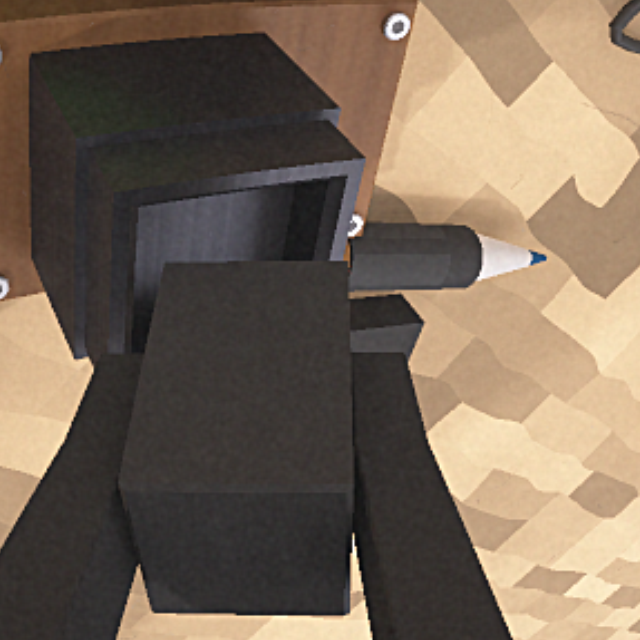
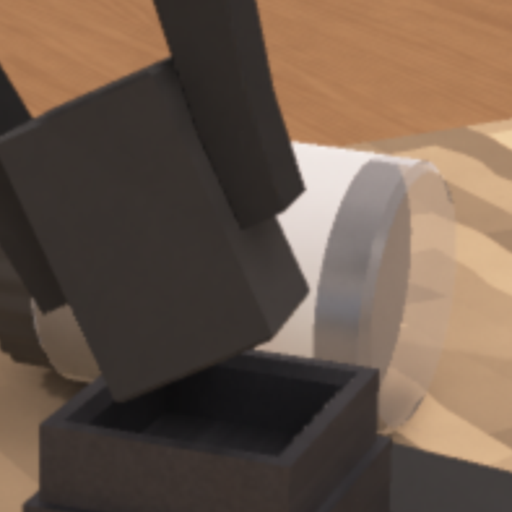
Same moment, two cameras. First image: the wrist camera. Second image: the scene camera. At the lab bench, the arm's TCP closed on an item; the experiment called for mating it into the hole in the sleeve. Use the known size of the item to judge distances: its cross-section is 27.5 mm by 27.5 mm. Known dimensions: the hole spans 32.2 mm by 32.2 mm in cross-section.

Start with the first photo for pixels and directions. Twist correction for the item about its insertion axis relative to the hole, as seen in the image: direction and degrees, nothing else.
clockwise 10°
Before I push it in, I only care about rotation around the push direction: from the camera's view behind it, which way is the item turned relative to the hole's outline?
Counterclockwise
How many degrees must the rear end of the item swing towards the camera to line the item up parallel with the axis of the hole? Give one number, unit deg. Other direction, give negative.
-16
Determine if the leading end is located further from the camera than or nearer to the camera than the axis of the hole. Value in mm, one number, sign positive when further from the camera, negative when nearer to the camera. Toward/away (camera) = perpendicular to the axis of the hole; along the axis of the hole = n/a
+3.0
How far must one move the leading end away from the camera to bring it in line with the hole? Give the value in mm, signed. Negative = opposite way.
-3.0
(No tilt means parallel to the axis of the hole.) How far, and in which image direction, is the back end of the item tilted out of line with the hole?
23° to the left
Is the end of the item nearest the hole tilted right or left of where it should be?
right
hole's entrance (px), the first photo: (231, 281)
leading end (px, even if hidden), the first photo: (260, 328)
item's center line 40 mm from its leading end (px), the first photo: (244, 528)
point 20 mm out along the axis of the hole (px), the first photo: (284, 361)
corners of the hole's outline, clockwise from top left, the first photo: (143, 214), (335, 186), (303, 336), (134, 373)
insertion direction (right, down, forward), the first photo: [-0.46, -0.68, 0.57]
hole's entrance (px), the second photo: (216, 395)
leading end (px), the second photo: (217, 347)
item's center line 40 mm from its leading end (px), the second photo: (110, 119)
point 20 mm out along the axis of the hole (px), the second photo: (217, 278)
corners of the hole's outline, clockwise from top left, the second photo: (80, 417), (165, 346), (343, 374), (271, 449)
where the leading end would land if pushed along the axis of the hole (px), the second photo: (216, 402)
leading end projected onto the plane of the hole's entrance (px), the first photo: (236, 292)
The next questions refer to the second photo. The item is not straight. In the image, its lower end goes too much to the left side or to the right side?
right
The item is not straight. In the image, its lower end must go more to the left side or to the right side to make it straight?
left
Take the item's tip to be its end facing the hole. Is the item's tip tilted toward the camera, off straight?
Yes.
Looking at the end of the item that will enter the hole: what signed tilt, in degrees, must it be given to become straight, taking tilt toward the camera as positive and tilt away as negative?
-12°
